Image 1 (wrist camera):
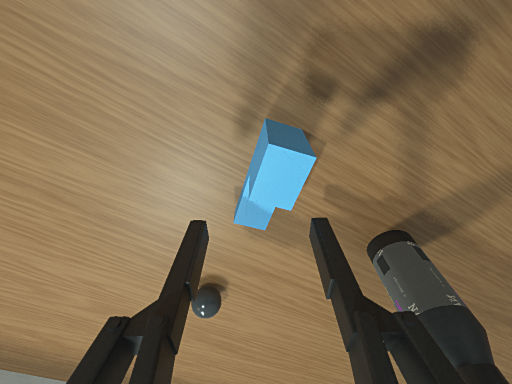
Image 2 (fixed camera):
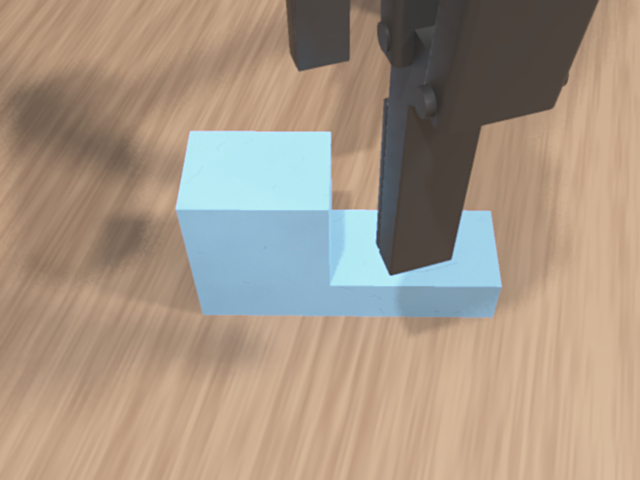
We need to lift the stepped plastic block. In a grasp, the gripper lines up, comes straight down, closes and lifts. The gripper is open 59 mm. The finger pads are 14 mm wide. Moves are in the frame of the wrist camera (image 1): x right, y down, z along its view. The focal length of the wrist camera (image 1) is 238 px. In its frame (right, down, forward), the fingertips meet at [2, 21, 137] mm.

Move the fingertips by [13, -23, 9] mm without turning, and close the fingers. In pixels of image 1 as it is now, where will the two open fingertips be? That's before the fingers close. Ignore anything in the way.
[231, 190] and [327, 188]

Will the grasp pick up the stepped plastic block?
Yes.
